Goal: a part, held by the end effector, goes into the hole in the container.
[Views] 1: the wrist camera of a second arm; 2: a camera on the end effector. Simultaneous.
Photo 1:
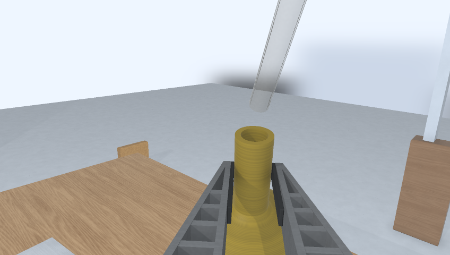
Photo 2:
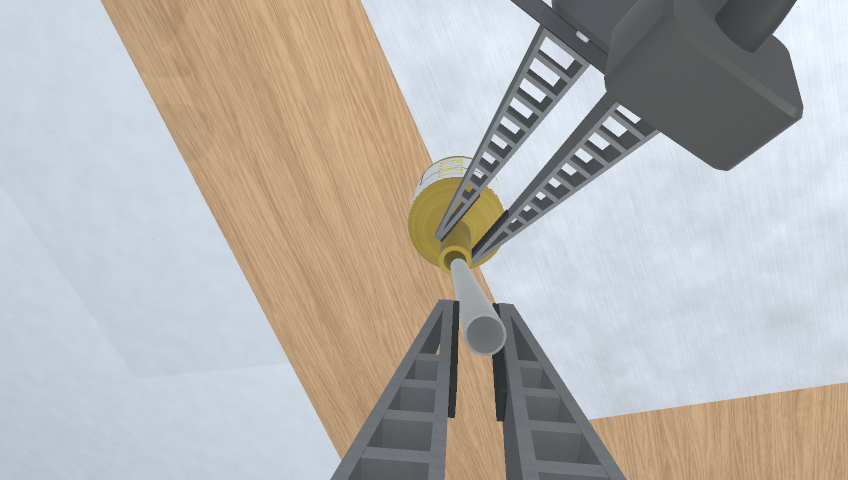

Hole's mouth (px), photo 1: x=254, y=134
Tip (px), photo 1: x=258, y=105
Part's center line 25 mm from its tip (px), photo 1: x=281, y=33
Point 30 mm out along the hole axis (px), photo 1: x=259, y=47
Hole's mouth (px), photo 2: x=454, y=261
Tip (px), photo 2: x=458, y=266
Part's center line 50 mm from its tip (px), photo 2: x=463, y=278
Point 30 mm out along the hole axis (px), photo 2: x=453, y=294
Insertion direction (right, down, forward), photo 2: [0.07, -0.38, 0.92]
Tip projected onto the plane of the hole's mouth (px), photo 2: x=459, y=253
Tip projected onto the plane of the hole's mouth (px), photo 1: x=256, y=140

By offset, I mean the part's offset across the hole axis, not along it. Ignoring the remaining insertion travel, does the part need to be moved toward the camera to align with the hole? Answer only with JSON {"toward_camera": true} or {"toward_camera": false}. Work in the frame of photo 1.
{"toward_camera": false}

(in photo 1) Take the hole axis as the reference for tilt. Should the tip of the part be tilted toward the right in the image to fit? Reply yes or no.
yes

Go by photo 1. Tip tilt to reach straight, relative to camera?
18° toward the camera.

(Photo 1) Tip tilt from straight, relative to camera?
18° away from the camera.
